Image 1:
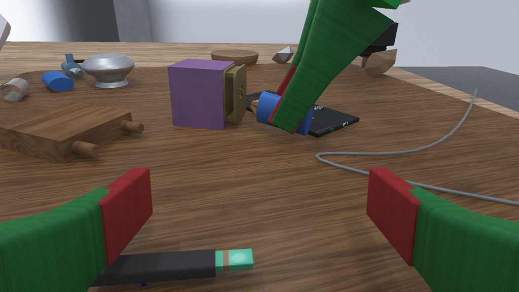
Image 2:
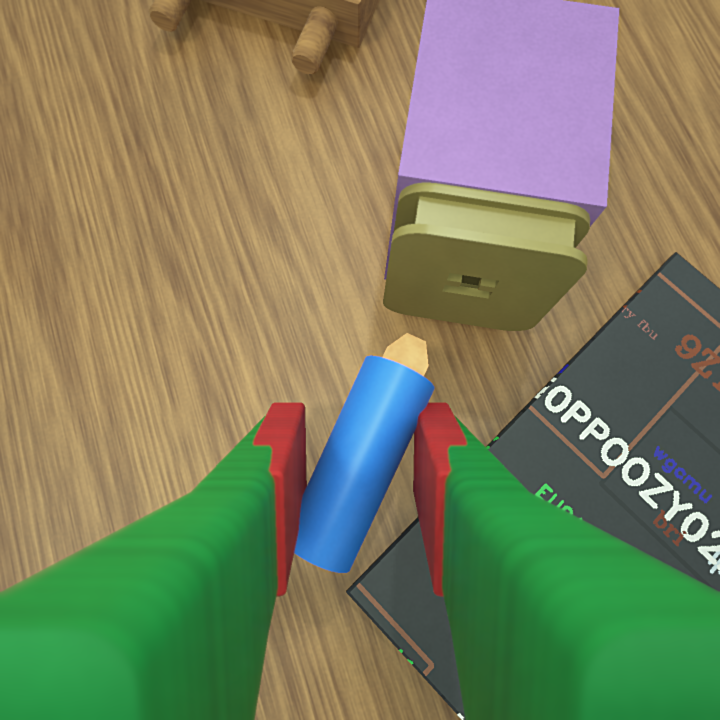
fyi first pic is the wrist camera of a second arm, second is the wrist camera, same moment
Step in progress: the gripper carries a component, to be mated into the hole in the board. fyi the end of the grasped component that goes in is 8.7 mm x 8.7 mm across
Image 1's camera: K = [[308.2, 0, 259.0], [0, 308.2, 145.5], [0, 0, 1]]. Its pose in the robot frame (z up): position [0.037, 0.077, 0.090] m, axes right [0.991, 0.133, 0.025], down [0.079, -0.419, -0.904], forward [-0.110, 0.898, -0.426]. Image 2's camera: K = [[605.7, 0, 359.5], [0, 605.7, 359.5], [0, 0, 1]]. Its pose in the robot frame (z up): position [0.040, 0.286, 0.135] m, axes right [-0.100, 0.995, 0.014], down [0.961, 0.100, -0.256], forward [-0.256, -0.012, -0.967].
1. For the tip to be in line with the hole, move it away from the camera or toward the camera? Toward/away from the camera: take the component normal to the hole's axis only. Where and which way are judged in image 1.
away
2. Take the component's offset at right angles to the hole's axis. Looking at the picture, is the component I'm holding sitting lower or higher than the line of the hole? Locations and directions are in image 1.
lower
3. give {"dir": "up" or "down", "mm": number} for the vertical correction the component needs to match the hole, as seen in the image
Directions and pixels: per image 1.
{"dir": "up", "mm": 8}
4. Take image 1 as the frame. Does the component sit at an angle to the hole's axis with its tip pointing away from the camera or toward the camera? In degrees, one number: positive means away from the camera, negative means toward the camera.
+14
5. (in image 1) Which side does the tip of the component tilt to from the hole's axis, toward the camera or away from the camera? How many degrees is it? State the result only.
14° away
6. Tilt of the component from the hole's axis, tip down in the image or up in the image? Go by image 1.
up
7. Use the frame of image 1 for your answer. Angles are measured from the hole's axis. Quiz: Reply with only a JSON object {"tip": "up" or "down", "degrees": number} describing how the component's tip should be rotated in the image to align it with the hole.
{"tip": "down", "degrees": 10}
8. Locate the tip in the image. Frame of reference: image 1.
(251, 104)
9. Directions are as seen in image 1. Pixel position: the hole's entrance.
(241, 92)
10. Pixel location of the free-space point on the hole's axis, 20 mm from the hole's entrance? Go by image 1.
(266, 94)
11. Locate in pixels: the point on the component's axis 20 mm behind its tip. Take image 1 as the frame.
(276, 111)
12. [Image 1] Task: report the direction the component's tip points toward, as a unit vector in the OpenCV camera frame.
[-0.88, -0.30, 0.36]
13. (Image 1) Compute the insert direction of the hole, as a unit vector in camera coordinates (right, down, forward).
[-0.98, -0.10, 0.16]
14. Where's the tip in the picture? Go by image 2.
(415, 339)
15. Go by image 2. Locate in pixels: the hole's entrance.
(469, 286)
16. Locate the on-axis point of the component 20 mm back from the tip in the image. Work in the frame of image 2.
(373, 430)
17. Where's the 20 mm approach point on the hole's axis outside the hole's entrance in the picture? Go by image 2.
(457, 385)
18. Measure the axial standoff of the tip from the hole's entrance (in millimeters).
10
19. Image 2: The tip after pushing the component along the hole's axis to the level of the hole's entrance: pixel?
(422, 291)
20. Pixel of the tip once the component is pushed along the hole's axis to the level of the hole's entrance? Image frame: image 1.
(238, 103)
